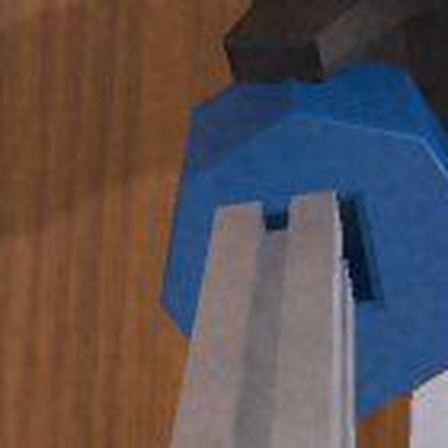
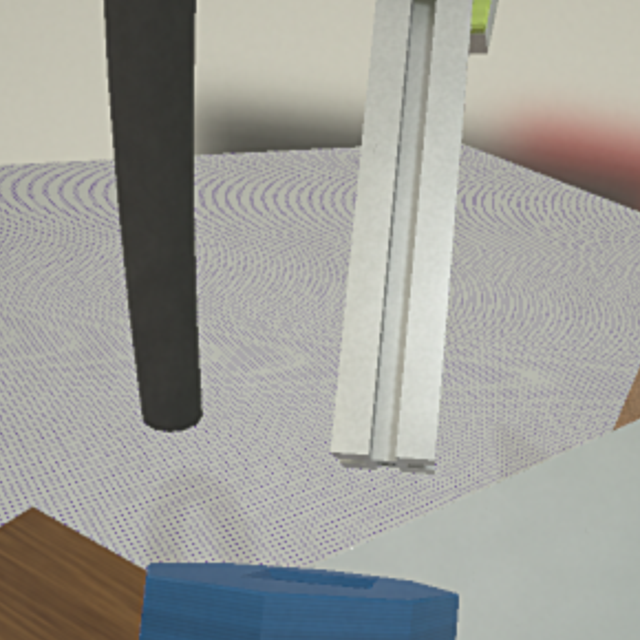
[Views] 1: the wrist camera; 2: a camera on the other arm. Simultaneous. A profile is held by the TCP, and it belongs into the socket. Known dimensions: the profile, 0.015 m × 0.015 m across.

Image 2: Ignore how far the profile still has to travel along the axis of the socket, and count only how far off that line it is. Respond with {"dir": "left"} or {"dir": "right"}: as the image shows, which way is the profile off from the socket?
{"dir": "right"}
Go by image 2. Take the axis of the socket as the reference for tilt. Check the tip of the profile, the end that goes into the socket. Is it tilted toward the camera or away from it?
Toward the camera
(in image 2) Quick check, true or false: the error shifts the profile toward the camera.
False
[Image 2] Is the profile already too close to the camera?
No
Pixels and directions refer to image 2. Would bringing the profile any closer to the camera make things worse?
No
